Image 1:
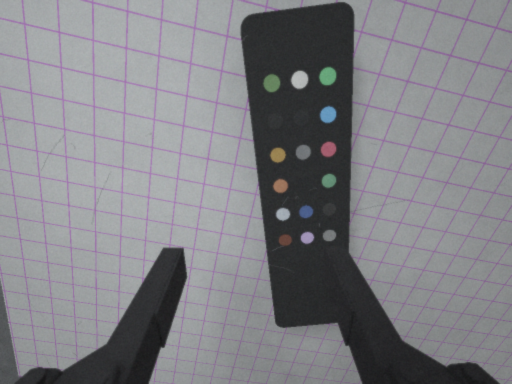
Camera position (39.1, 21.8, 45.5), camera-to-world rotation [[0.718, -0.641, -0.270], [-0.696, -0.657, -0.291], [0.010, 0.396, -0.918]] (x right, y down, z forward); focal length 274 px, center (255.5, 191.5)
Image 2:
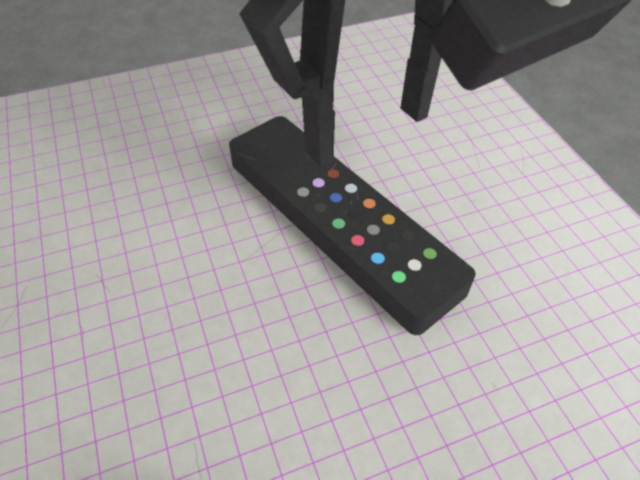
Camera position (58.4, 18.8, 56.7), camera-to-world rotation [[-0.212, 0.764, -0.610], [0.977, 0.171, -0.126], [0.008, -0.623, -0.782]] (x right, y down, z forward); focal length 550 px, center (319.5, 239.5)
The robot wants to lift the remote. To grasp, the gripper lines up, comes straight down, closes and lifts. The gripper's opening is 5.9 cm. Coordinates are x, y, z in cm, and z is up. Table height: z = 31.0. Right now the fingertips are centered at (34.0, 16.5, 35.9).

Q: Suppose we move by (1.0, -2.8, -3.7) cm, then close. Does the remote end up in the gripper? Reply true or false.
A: true

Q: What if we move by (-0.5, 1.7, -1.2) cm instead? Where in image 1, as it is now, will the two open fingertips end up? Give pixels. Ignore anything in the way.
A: (156, 229) and (285, 228)

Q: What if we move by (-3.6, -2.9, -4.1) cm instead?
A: (198, 281) and (291, 280)
